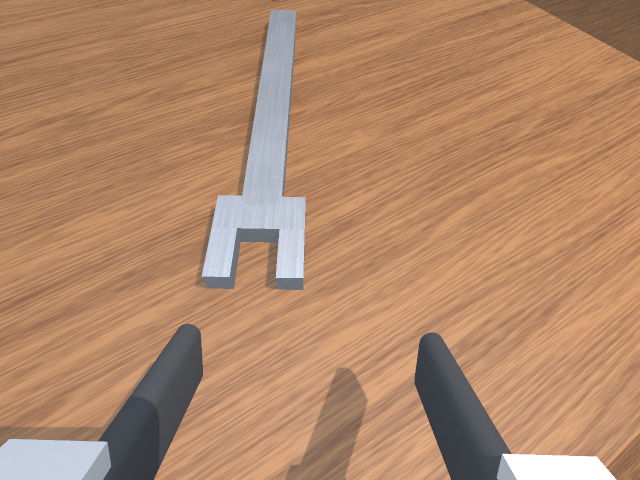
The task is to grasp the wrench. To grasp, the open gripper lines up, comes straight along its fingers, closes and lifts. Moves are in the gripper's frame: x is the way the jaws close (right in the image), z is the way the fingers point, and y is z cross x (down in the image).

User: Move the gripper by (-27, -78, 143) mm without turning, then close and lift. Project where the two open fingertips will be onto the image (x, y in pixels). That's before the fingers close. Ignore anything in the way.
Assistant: (222, 115) and (332, 120)

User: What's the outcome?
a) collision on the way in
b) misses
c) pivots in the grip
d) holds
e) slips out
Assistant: d
